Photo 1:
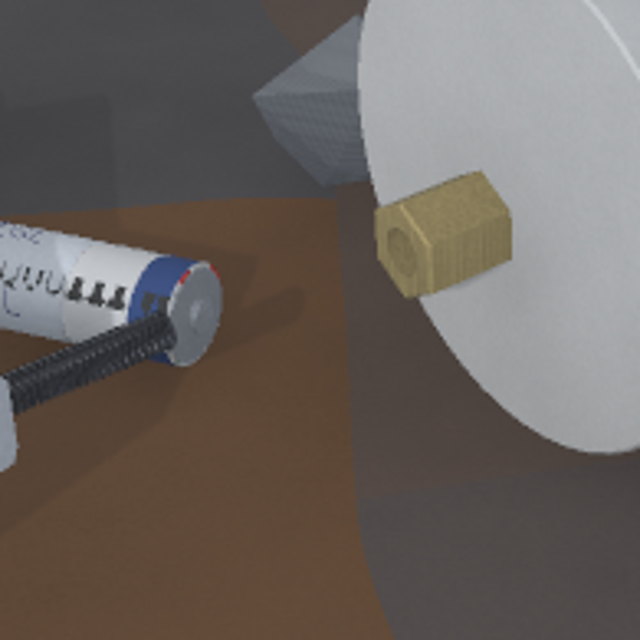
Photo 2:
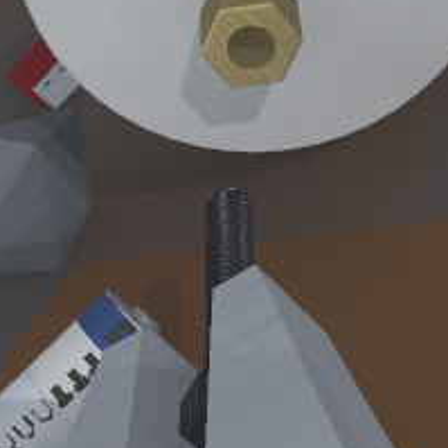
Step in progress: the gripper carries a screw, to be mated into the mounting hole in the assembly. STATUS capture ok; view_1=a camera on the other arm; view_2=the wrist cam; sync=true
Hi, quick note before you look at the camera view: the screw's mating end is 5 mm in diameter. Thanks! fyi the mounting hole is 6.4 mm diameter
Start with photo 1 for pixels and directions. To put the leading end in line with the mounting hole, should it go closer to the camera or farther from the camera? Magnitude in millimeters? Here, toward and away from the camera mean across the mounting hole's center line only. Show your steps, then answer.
Photo 1: leading end at [166, 328], mounting hole at [401, 252]
Photo 2: leading end at [228, 203], mounting hole at [251, 47]
Let g be the gap along the axis, d the offset away from photo 1's camera, and s the offset downward in photo 1
s ≈ -2.4 mm
In photo 1 it looks 28.1 mm out along the axis: 0.88 g + 0.47 d = 28.1
In photo 2 it looks 16.4 mm out along the axis: 0.48 g + 0.82 d + 0.32 s = 16.4
Solving: g = 30.2 mm, d = 3.3 mm
Final answer: Closer, 3.3 mm

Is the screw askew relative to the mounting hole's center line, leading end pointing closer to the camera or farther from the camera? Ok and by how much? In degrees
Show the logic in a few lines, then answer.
If it were straight, the screw would be seen about 68° from end-on
It's seen about 68° from end-on
Its back end leans 68 - 68 = 0°
Final answer: 0°

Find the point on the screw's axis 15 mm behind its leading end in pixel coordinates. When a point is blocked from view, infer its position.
[46, 379]

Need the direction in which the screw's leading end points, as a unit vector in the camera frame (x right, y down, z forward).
[0.73, -0.26, 0.63]

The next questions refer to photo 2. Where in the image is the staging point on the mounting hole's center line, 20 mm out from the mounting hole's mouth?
[257, 131]

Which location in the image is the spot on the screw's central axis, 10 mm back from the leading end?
[229, 264]

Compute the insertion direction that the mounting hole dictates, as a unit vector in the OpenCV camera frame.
[0.00, -0.40, 0.92]

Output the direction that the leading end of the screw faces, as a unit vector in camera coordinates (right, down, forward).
[0.00, -0.40, 0.92]

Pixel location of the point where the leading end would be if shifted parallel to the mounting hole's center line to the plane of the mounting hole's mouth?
[225, 65]

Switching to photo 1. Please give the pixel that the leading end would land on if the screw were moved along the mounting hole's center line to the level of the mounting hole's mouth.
[381, 239]

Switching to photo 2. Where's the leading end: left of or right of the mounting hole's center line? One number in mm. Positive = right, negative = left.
-3.5
